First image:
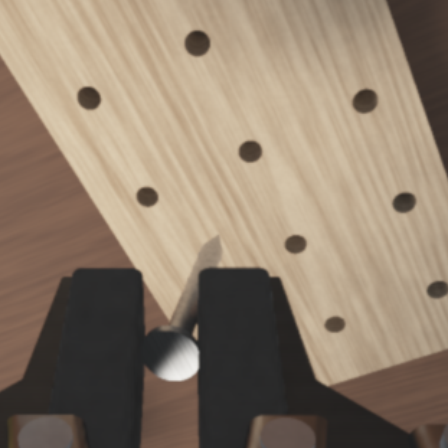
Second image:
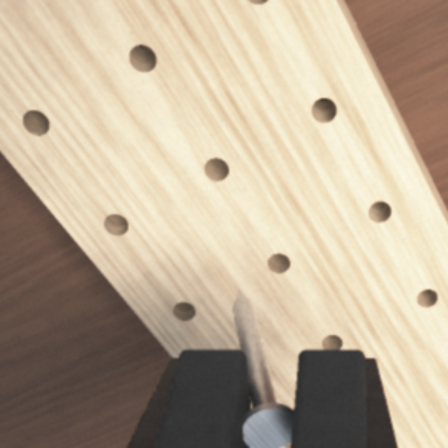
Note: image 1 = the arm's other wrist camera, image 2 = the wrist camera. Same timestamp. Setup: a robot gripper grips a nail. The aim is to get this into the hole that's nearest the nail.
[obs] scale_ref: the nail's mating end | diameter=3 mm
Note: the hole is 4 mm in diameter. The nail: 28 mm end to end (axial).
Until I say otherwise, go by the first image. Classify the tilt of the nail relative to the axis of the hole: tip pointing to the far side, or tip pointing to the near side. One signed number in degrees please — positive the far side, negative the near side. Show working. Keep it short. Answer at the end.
Tip at [218, 236]
20 mm back along its center line: [185, 316]
If it were straight, that would be at [210, 326]
The difference has a component of 7.7 px to the near side
At about 6.92 px/mm, that's 7.7 / 6.92 = 1.1 mm
Its tail end leans asin(1.1 / 20) = 3° that way, so its tip points to the far side
Answer: 3

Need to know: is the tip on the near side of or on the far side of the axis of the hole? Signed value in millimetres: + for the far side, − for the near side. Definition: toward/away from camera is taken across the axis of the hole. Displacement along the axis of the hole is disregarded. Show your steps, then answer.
The first image: tip at [218, 236], hole at [250, 151]
The second image: tip at [239, 290], hole at [216, 169]
Let g be the gap along the axis, d the offset away from the first image's camera, and s the offset to the right in the first image
s ≈ -4.0 mm
In the first image it looks 11.0 mm out along the axis: 0.43 g + 0.9 d + 0.03 s = 11.0
In the second image it looks 15.2 mm out along the axis: 0.42 g - 0.9 d + 0.15 s = 15.2
Solving: g = 31.7 mm, d = -2.8 mm
Answer: -2.8
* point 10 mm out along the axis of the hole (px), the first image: [249, 180]
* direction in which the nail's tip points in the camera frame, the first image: [0.24, -0.58, 0.78]
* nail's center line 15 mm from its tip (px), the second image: [254, 359]
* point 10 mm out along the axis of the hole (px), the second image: [214, 198]
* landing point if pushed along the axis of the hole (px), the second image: [243, 185]
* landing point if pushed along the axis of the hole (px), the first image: [227, 134]
